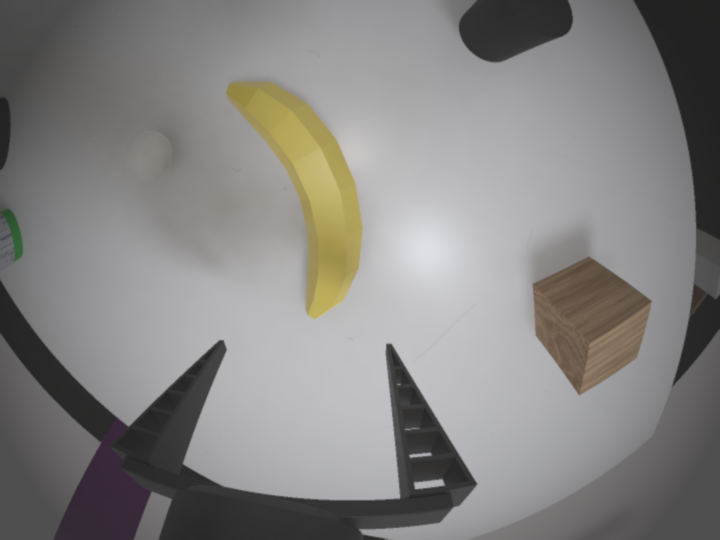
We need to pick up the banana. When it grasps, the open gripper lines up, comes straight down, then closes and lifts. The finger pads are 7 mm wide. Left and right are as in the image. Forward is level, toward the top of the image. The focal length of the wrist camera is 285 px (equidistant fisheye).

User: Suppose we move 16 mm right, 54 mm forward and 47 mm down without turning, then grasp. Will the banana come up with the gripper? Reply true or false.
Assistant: true
